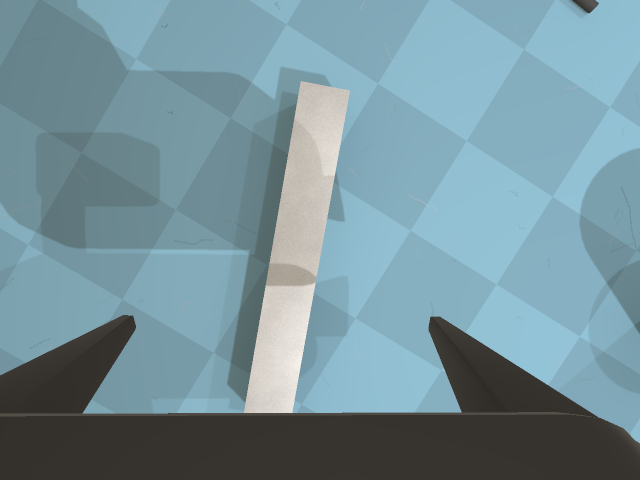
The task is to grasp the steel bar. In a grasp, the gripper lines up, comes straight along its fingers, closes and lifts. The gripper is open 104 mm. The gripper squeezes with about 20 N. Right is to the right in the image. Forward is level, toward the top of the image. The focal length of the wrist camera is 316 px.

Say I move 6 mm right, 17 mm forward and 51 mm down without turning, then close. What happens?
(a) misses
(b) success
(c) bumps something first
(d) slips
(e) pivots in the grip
b

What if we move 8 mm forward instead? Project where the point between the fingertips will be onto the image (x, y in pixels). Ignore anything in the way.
[283, 300]

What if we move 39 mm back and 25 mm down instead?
[289, 391]

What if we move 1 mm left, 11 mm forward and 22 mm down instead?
[284, 279]

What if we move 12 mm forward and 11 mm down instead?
[286, 282]

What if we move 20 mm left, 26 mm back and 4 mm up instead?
[223, 401]

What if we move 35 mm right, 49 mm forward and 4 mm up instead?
[387, 181]
